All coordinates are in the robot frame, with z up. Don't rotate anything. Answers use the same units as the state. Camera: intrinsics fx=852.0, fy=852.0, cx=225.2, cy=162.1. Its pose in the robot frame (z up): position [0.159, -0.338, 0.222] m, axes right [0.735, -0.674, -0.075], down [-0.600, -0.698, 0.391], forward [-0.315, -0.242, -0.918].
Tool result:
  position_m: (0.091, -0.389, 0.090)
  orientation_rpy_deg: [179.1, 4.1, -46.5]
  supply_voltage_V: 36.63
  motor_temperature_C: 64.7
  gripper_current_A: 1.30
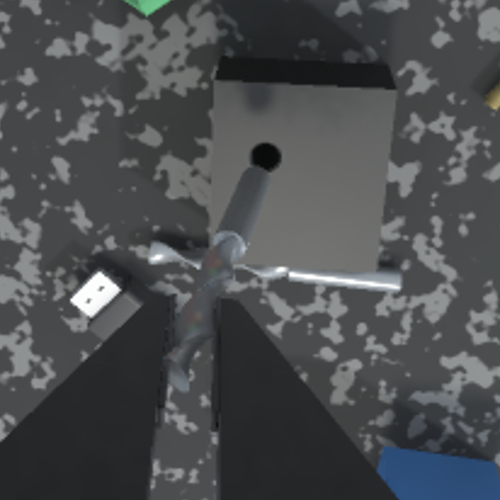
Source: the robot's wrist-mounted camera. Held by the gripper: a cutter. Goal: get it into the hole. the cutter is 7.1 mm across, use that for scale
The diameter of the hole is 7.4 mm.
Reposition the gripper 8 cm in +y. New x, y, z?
(0.091, -0.309, 0.090)

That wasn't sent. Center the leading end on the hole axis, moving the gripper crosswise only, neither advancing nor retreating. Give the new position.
(0.091, -0.392, 0.090)
